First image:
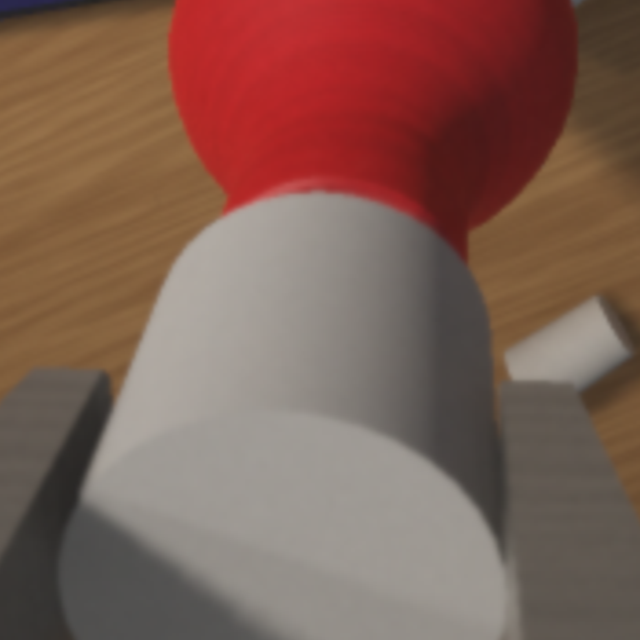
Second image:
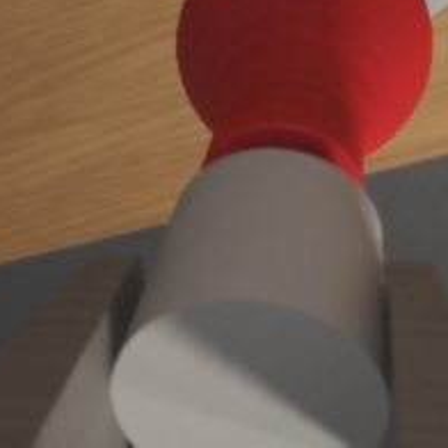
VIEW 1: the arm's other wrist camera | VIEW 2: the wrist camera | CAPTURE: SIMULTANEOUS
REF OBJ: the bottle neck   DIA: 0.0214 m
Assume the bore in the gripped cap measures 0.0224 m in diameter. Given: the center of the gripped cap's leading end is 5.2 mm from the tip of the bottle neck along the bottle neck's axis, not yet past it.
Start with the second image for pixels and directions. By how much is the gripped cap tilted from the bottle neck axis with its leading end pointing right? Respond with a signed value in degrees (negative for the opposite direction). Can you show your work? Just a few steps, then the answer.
Leading end at (276, 234)
10 mm back along its center line: (264, 311)
If it were straight, that would be at (264, 309)
The difference has a component of 0.1 px left
At about 9.61 px/mm, that's 0.1 / 9.61 = 0.0 mm
Its rear end leans asin(0.0 / 10) = 0° that way
=> 0
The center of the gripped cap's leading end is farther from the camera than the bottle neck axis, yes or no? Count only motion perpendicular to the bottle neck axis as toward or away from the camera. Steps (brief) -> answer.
The second image: leading end at (276, 234), bottle neck at (279, 197)
The first image: leading end at (323, 337), bottle neck at (335, 296)
Let g be the gap along the axis, d the offset away from the second image's camera, and s the offset to the right in the second image
s ≈ 0.4 mm
In the second image it looks 4.1 mm out along the axis: 0.66 g + 0.75 d = 4.1
In the first image it looks 2.8 mm out along the axis: 0.66 g - 0.75 d = 2.8
Solving: g = 5.2 mm, d = 0.9 mm
=> yes
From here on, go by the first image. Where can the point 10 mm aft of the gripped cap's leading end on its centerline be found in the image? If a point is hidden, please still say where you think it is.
(305, 452)
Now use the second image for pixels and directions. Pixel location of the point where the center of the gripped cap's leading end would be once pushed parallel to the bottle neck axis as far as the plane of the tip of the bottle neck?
(281, 203)
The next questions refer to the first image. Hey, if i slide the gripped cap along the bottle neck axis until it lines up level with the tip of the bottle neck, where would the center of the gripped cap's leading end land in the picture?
(332, 287)
